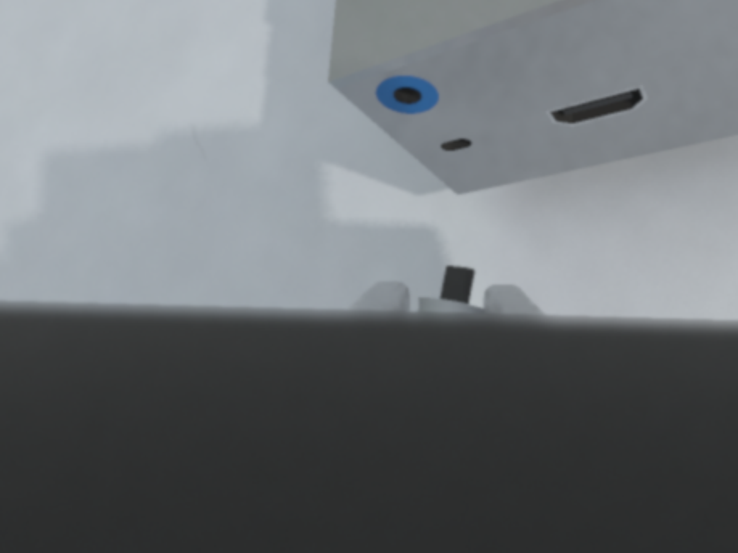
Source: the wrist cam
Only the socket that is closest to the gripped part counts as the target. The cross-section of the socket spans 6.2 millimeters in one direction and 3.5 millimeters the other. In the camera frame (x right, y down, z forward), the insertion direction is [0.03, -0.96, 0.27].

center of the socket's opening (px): (456, 145)
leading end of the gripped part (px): (460, 267)
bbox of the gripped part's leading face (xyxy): [446, 265, 475, 270]
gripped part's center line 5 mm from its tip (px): (455, 296)
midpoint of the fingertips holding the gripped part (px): (445, 323)
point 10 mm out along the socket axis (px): (454, 194)

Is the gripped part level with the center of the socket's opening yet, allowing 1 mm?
no
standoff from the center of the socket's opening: 24.5 mm
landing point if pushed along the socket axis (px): (463, 141)

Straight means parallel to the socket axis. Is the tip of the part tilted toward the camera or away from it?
toward

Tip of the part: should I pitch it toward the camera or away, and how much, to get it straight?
Away, 10°

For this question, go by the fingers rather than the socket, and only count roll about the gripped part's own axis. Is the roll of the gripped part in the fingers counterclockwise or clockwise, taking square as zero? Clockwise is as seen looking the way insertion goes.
counterclockwise

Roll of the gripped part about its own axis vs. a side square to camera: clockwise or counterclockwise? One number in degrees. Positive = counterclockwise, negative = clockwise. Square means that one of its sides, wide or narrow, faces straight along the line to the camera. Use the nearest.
26
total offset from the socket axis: 1.9 mm
